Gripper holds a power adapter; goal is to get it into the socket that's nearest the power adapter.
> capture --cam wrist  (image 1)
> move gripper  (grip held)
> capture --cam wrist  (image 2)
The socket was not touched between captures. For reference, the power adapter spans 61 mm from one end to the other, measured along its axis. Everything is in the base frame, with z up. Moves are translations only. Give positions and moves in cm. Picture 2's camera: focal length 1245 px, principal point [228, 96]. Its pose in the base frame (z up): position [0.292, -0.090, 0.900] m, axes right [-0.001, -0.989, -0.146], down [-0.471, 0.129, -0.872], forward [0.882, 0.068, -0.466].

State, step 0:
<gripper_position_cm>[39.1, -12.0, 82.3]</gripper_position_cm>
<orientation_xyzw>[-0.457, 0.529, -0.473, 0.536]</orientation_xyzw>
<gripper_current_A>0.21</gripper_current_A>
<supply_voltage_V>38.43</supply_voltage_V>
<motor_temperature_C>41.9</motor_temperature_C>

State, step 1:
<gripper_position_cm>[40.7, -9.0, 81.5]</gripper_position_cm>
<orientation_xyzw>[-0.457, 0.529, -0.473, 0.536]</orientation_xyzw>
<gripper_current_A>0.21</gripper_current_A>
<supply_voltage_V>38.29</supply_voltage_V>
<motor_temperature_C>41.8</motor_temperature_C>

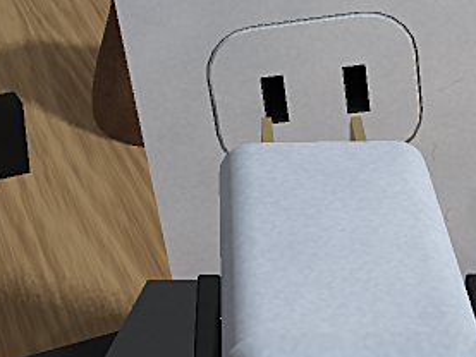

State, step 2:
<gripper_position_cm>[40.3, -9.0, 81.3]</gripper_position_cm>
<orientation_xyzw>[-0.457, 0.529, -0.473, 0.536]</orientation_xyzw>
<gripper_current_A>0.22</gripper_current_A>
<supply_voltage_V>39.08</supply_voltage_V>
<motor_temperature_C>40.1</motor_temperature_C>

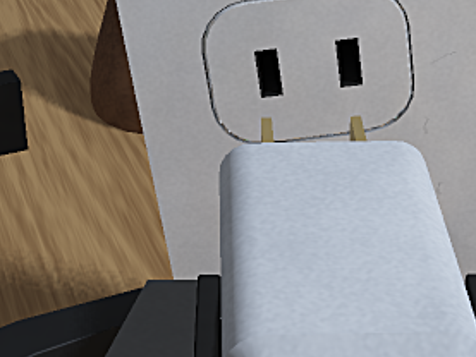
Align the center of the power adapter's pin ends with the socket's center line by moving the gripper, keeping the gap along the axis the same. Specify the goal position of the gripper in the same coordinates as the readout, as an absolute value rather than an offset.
[40.3, -9.1, 81.4]
